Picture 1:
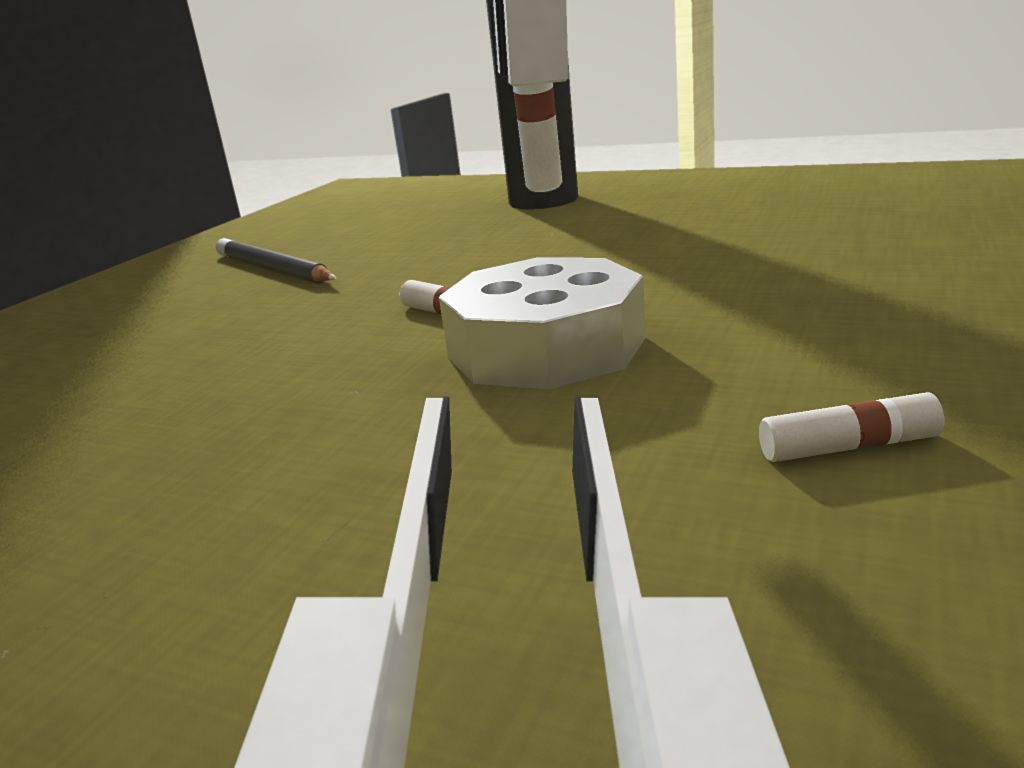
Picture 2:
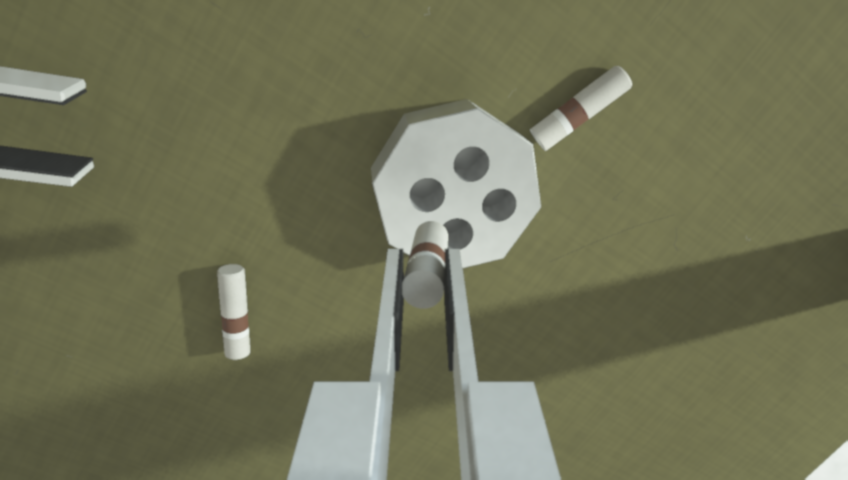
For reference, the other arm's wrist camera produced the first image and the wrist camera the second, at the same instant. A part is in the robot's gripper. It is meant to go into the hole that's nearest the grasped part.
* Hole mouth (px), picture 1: [546, 297]
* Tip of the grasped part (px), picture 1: [544, 185]
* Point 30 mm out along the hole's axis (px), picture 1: [538, 222]
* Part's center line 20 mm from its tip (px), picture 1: [538, 132]
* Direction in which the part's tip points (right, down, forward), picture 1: [0.13, 0.81, 0.58]
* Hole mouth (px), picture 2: [427, 195]
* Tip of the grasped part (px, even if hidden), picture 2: [431, 235]
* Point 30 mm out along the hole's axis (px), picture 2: [435, 217]
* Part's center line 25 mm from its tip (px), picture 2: [427, 258]
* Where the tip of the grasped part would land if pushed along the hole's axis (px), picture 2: [419, 200]
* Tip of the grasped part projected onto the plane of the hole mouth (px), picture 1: [554, 298]
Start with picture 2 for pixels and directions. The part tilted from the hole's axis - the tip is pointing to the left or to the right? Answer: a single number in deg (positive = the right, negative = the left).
8.8
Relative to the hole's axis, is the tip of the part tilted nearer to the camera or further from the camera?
Further
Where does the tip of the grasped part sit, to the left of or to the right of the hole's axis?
Left
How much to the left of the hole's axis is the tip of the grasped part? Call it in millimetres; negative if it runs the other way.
4
